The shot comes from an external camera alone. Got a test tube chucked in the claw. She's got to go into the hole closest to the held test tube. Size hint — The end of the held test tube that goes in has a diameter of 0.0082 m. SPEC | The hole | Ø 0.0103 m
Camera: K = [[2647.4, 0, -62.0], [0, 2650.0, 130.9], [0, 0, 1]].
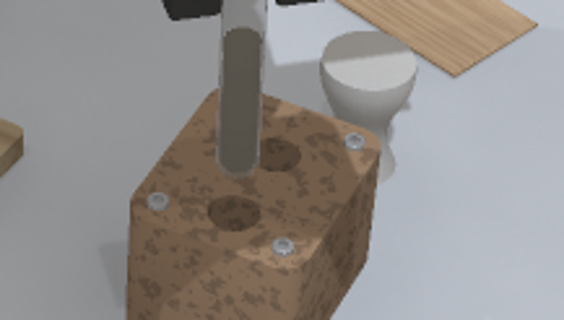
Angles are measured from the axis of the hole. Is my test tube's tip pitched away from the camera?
Yes.
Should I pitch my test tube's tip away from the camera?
No.
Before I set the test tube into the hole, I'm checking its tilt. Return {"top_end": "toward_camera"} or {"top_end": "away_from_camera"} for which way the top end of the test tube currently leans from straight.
{"top_end": "toward_camera"}
